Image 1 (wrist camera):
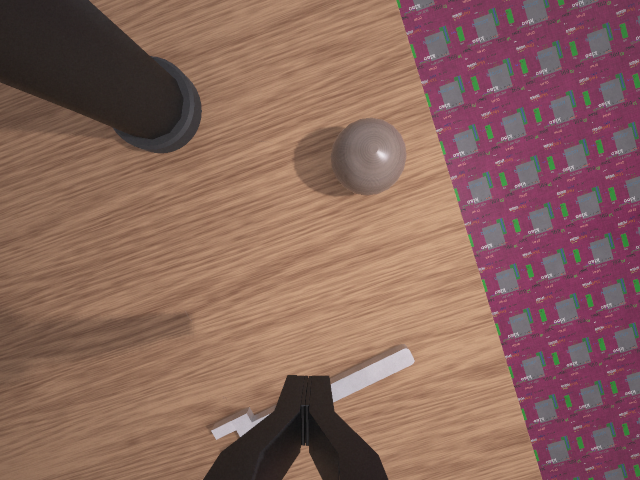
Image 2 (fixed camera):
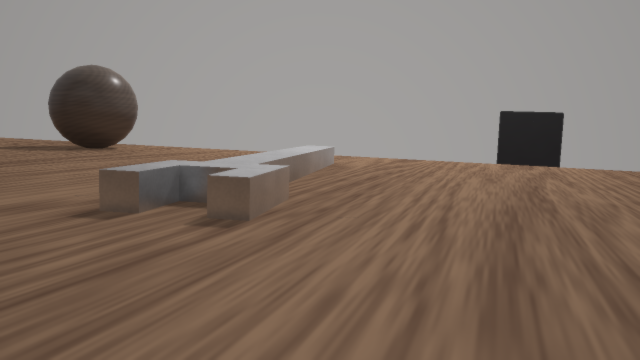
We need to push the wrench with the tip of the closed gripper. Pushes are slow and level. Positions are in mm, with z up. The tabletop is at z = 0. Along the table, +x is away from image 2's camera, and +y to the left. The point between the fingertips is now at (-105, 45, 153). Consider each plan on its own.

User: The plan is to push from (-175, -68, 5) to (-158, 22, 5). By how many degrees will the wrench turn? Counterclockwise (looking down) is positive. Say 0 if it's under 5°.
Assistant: 33

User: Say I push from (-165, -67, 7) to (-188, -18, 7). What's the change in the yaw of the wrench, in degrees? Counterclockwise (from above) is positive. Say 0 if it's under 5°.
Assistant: 0

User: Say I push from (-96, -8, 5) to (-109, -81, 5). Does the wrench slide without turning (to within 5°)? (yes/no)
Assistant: no

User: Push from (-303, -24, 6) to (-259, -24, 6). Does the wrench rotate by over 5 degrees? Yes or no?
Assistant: No

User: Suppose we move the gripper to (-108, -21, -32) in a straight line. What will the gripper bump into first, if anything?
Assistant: The table

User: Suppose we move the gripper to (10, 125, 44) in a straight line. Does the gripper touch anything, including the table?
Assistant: Yes
